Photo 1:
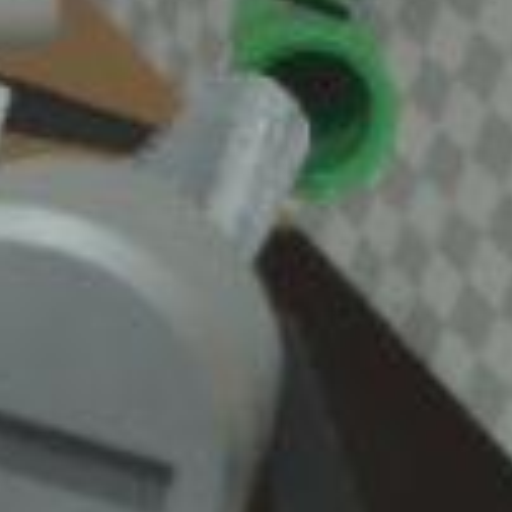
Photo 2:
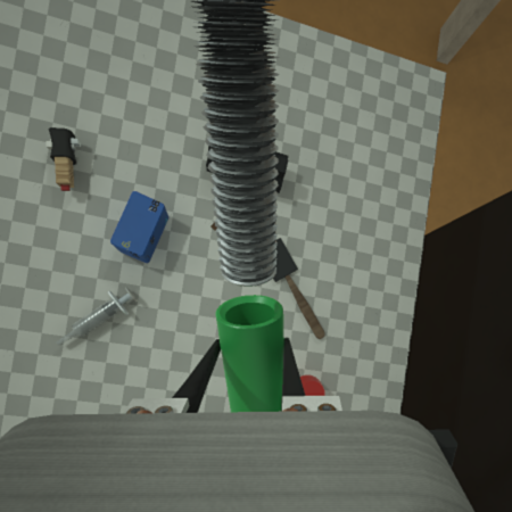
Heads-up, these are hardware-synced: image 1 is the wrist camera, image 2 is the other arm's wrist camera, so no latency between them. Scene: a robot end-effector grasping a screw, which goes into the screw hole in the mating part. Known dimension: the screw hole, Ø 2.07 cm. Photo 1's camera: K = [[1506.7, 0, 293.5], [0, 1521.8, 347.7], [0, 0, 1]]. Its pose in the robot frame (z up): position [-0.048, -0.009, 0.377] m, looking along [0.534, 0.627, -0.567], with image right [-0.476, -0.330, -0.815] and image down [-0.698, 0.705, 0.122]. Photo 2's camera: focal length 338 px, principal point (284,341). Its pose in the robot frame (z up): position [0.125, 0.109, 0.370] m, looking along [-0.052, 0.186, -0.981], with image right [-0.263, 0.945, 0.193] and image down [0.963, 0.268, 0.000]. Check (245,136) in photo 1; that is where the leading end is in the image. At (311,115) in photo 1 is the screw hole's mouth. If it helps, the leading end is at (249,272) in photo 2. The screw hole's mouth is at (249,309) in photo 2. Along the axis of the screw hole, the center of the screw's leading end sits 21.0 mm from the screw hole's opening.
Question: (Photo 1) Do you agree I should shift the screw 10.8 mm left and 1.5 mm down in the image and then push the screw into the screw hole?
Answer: No. That move goes the wrong way. Swing the screw's back end 9° right, pivoting on its leading end. Move the screw 10.8 mm right and 1.5 mm down in the image. Then push it straight in.
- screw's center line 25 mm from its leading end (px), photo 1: (215,176)
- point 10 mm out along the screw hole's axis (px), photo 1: (314,129)
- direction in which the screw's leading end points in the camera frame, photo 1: [0.13, -0.34, 0.93]
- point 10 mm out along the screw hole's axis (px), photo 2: (247,287)
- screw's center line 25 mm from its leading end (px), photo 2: (245,200)
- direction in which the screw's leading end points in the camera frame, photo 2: [-0.02, 0.73, 0.68]
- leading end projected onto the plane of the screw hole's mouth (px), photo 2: (253,323)
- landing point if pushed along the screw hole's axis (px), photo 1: (245,107)
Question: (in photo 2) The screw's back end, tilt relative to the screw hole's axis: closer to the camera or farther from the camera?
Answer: closer
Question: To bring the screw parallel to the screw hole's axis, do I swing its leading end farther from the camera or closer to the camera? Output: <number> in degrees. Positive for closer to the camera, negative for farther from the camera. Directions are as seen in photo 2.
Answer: 9
